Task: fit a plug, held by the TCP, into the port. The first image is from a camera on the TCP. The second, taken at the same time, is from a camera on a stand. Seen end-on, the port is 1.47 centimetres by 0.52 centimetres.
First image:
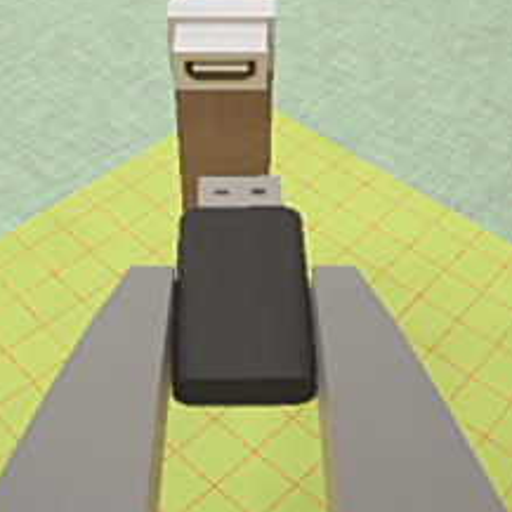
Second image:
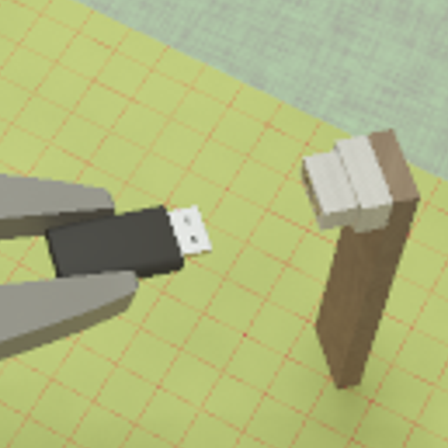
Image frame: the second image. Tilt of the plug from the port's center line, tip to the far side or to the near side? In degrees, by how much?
far side, 2.7°

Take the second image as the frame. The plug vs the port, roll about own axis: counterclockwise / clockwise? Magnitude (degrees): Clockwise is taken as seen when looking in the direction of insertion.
0.0°
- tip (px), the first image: [239, 185]
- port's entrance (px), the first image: [220, 70]
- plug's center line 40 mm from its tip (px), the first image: [244, 372]
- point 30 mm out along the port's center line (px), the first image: [216, 169]
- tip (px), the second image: [204, 231]
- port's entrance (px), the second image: [311, 194]
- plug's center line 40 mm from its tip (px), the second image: [66, 259]
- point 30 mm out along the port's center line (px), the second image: [210, 215]
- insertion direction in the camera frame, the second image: [0.97, -0.18, 0.17]
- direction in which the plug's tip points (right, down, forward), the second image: [0.96, -0.17, 0.22]
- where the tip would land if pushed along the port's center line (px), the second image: [315, 208]
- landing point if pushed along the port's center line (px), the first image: [240, 75]

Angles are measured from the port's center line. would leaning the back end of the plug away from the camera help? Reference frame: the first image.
yes
